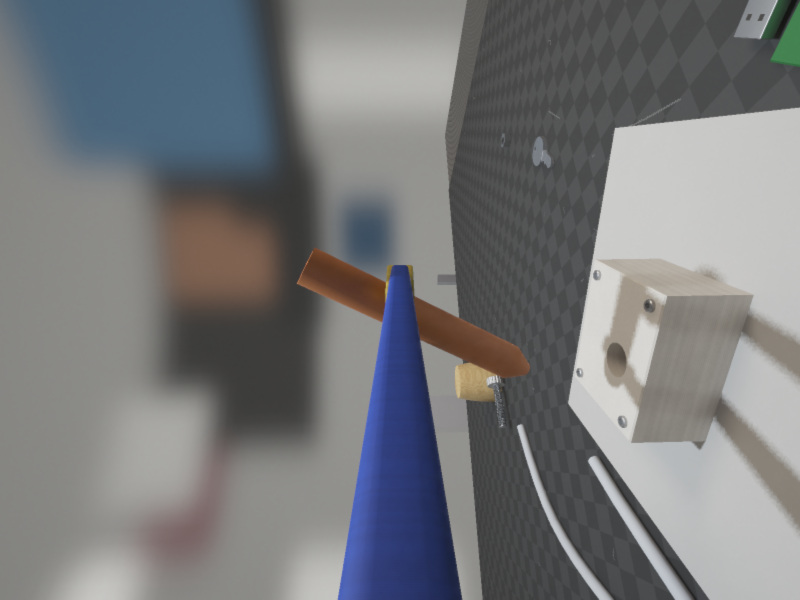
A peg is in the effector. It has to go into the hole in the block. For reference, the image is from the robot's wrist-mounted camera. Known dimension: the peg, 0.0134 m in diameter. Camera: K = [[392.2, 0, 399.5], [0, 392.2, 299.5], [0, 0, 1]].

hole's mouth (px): (616, 359)
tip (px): (525, 369)
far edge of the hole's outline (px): (606, 360)
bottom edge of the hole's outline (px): (618, 377)
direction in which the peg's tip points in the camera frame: [0.87, 0.42, 0.25]
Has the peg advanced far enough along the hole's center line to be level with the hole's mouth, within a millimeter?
no
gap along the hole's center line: 37 mm
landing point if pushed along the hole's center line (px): (617, 367)
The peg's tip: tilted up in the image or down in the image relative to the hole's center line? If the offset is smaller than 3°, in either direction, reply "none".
down
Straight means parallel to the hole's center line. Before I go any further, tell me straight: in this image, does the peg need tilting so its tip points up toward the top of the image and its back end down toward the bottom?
Yes
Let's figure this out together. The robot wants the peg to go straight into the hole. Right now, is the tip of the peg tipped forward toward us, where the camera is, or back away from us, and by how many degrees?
Back away from us, 19.2 degrees.
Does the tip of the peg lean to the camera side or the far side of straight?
It leans to the far side, by 19.2°.
